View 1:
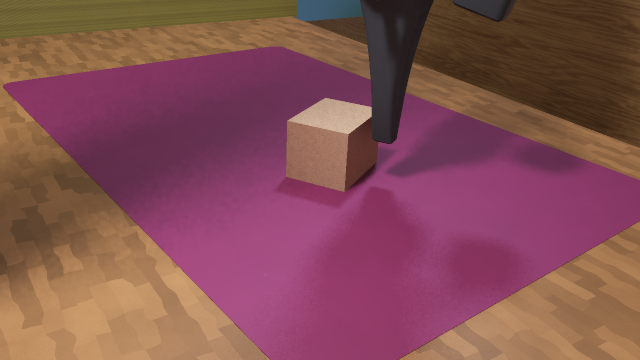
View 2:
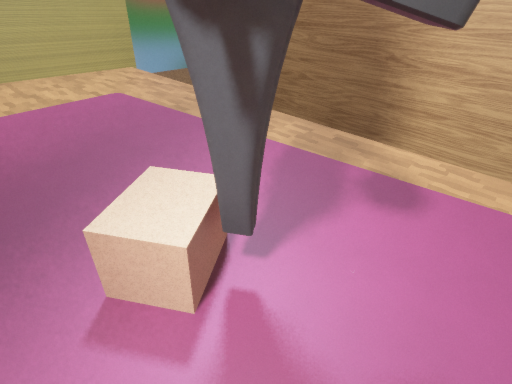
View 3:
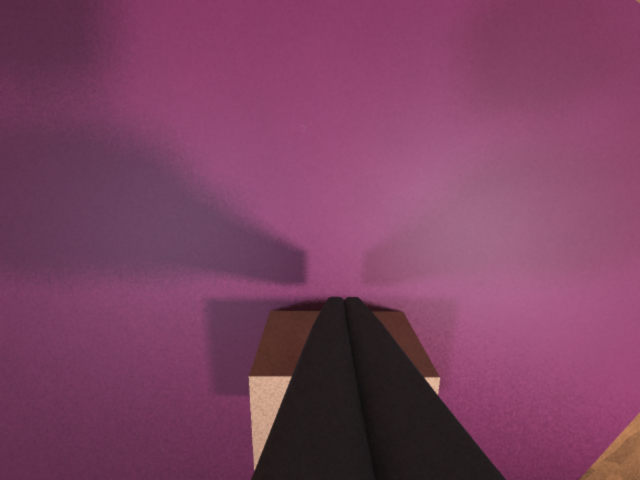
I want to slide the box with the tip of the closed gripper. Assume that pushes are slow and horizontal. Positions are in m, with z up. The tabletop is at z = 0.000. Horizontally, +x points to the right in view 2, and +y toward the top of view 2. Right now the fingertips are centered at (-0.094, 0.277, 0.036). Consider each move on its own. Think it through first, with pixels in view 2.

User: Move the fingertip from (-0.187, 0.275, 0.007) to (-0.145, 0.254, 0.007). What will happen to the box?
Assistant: Center of mass: (170, 232)
Path: (89, 262) to (147, 292)
Looking along the push, its line passes 0.031 m right of the center of mass.
Pushing on the right turns it counterclockwise.
Answer: It slides, and turns counterclockwise by about 40° (seen from above).

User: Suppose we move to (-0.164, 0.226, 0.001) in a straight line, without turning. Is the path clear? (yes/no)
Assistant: Path of the gripper's tip: (239, 229) to (94, 344)
Height above the table: 0.036 m to 0.001 m
After 0.013 m, a finger hits the box at (208, 207).
Answer: no
